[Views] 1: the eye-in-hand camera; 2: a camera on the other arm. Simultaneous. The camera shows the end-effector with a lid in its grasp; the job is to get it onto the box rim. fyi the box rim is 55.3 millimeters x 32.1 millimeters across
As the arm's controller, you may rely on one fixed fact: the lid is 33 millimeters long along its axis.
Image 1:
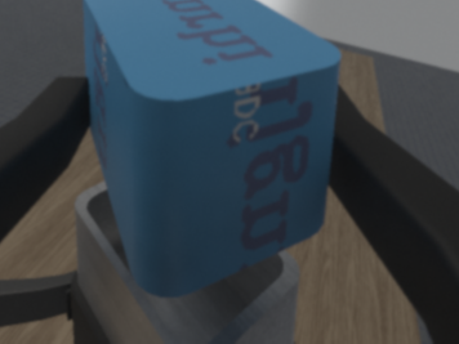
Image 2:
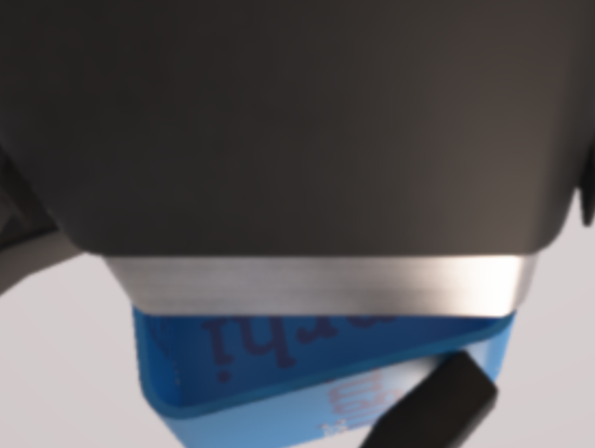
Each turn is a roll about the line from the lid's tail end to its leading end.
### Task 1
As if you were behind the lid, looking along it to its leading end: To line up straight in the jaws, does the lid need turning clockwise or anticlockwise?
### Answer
clockwise
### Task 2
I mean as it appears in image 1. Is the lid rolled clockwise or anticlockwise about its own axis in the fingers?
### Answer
anticlockwise
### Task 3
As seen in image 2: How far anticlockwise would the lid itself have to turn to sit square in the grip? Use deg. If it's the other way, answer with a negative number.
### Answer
25
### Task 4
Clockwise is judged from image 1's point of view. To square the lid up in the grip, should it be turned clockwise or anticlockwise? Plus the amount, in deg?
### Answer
clockwise, 25°
